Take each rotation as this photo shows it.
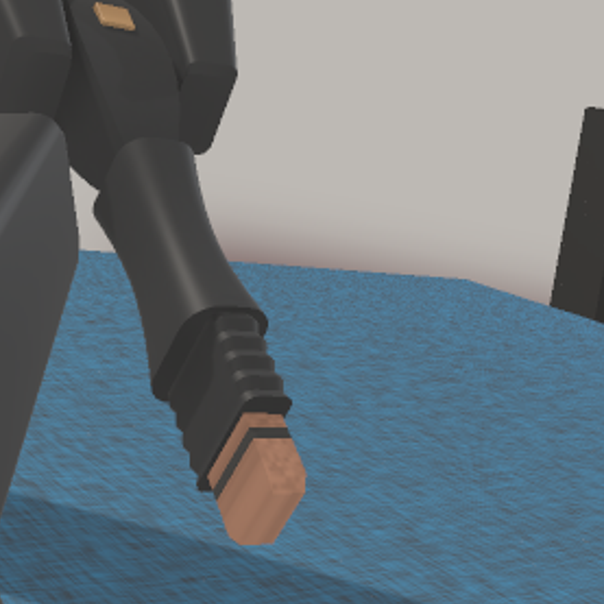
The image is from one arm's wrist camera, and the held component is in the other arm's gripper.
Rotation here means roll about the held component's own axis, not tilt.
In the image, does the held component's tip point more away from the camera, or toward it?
toward
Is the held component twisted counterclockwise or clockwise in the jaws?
clockwise
